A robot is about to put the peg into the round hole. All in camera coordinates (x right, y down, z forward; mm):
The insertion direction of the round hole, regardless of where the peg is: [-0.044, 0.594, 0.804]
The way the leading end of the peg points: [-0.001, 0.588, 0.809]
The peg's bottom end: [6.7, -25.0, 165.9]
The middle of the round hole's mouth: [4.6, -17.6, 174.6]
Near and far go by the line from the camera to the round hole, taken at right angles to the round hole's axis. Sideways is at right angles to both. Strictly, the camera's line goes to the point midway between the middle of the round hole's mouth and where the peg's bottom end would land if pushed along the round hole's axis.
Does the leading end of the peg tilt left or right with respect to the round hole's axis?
right

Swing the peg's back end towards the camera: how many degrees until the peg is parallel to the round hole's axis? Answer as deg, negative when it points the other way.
-0.6

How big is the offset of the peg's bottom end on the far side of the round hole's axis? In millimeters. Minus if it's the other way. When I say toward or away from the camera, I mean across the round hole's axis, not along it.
0.9

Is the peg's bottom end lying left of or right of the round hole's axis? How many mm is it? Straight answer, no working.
1.5 mm right
